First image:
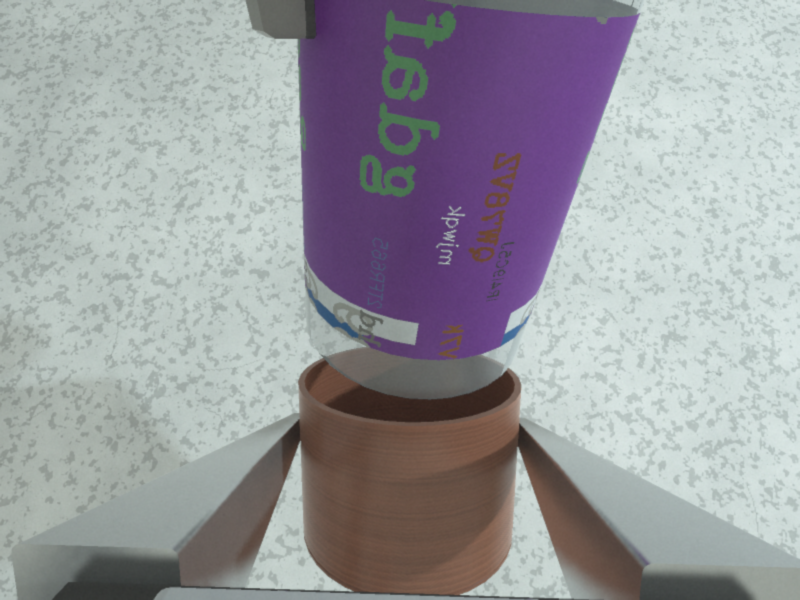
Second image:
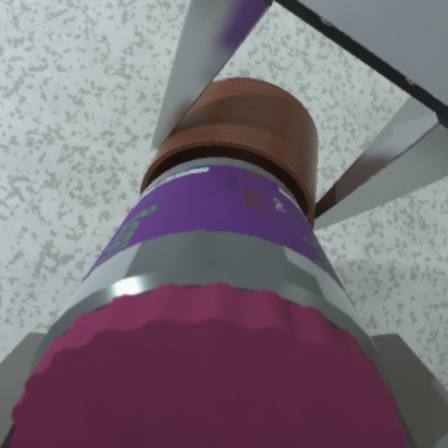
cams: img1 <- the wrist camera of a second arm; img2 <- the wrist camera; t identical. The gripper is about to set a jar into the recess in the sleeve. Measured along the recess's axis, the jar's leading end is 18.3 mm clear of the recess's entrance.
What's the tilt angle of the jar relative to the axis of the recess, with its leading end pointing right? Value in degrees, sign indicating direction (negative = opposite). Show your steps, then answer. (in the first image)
Leading end at (412, 320)
50 mm back along its center line: (437, 159)
If it were straight, that would be at (414, 145)
The difference has a component of 20.9 px right
At about 3.92 px/mm, that's 20.9 / 3.92 = 5.3 mm
Its back end leans asin(5.3 / 50) = 6° that way, so its leading end points left
Answer: -6
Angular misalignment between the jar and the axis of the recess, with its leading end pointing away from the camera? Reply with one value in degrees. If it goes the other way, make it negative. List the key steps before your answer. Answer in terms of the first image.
If it were straight, the jar would be seen about 76° from end-on
It's seen about 49° from end-on
Its back end leans 76 - 49 = 27° closer to the camera, so its leading end points farther from the camera
Answer: 27
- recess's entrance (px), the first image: (409, 375)
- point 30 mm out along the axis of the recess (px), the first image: (410, 280)
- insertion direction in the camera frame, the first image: [-0.01, 0.98, 0.19]
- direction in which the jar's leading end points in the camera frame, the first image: [-0.09, 0.78, 0.62]
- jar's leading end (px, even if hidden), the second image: (217, 242)
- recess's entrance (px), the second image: (225, 213)
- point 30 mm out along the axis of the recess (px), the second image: (209, 269)
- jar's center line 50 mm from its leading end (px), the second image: (214, 301)
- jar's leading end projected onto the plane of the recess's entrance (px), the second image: (226, 209)
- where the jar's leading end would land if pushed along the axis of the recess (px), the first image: (411, 378)
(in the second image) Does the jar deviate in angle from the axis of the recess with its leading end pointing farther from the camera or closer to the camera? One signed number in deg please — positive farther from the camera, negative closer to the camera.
27
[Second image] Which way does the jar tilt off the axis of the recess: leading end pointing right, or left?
left
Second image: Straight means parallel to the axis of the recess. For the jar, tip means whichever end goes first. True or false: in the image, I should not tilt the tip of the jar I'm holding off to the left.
True
